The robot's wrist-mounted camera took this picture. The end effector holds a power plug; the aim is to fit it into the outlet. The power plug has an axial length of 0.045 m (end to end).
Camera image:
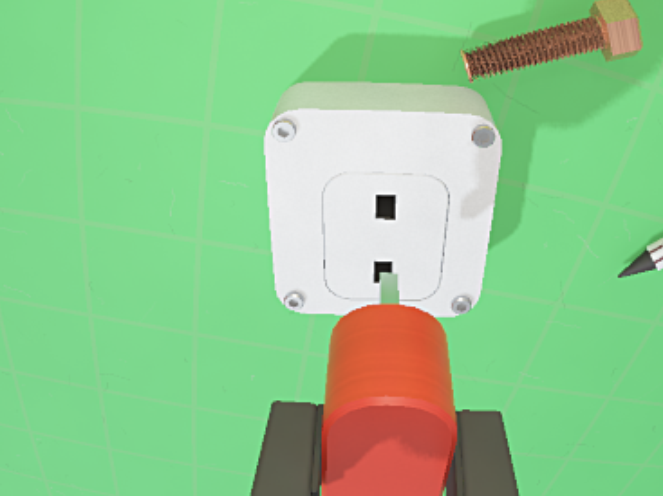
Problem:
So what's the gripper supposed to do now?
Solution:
Roll the power plug 2.2° counterclockwise, as seen from its rear end. Then push it straight in.
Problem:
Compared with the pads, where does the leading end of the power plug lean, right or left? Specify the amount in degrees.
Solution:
0.0°
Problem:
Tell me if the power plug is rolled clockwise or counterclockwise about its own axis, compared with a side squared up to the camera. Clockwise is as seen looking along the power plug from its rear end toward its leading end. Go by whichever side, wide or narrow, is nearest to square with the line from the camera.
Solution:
Clockwise
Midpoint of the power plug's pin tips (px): (384, 319)
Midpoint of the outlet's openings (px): (384, 240)
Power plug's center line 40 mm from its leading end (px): (385, 451)
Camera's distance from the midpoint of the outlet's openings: 18.0 cm
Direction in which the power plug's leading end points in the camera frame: [0.00, -0.63, 0.78]
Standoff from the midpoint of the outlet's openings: 34.6 mm
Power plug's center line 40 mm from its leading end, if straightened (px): (385, 451)
